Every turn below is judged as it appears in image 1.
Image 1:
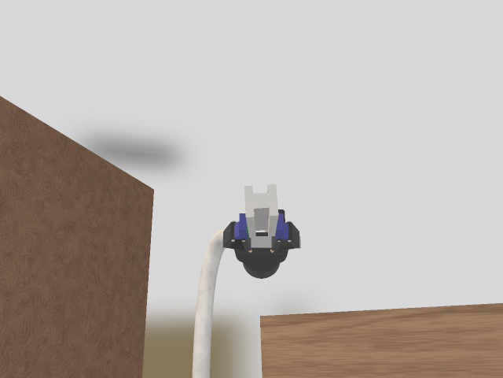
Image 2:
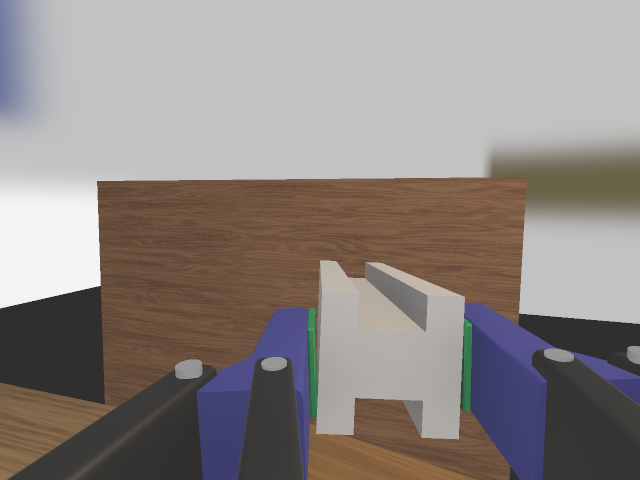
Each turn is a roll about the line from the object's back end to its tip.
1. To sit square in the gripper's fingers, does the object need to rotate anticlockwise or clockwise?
Clockwise
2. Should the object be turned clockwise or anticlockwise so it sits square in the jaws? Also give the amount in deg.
Clockwise, 4.0°
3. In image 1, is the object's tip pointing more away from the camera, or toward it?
Toward
